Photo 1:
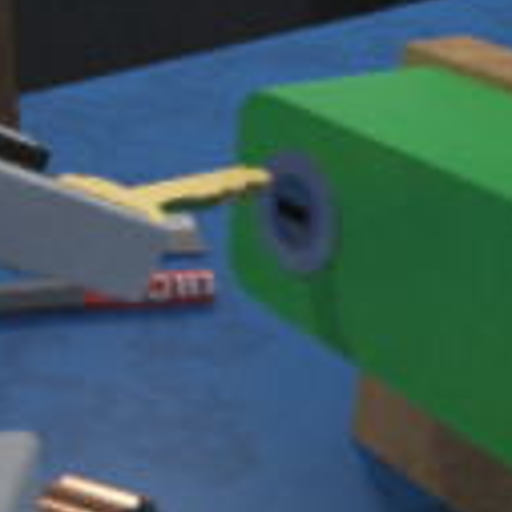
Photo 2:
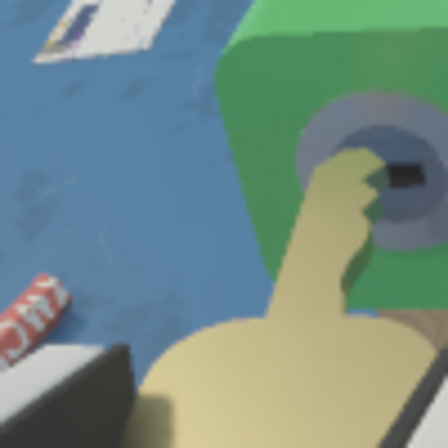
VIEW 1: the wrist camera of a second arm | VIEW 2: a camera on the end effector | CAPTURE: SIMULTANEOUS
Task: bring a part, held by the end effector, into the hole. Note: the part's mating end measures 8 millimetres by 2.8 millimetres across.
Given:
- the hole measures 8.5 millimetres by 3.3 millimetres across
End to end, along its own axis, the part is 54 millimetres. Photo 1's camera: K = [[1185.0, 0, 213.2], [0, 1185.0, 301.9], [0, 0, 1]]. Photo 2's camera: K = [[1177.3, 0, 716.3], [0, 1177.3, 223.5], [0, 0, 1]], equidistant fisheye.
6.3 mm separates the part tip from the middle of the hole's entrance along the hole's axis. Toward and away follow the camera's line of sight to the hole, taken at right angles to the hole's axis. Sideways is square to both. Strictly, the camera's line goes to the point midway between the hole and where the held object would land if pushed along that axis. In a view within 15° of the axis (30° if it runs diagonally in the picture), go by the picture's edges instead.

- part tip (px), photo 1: [264, 179]
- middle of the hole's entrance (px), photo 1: [293, 212]
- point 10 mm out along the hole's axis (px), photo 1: [248, 221]
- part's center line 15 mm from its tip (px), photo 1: [195, 194]
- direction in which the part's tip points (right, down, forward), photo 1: [0.79, -0.22, 0.57]
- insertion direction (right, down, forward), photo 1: [0.82, -0.21, 0.54]
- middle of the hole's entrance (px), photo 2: [389, 175]
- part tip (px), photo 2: [358, 159]
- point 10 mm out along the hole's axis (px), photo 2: [371, 230]
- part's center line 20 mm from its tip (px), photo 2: [322, 282]
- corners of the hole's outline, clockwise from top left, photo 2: [351, 164], [422, 163], [426, 186], [356, 187]
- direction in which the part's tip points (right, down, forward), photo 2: [-0.06, -0.62, 0.78]
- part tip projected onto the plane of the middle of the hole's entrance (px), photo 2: [370, 126]
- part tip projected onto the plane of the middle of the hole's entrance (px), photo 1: [293, 174]
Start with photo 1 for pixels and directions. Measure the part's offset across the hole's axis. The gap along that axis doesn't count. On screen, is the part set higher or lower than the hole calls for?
higher
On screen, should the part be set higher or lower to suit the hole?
lower
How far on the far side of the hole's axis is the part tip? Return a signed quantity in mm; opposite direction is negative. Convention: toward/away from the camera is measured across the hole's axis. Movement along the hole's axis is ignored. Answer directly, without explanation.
-2.1
